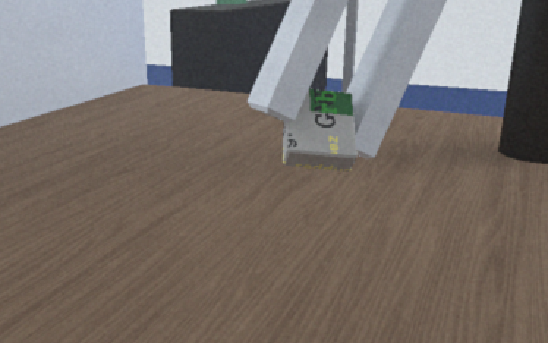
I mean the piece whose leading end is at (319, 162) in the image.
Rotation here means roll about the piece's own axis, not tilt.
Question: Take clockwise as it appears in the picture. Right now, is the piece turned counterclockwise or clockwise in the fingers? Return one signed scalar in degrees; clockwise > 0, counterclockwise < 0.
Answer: -25.9
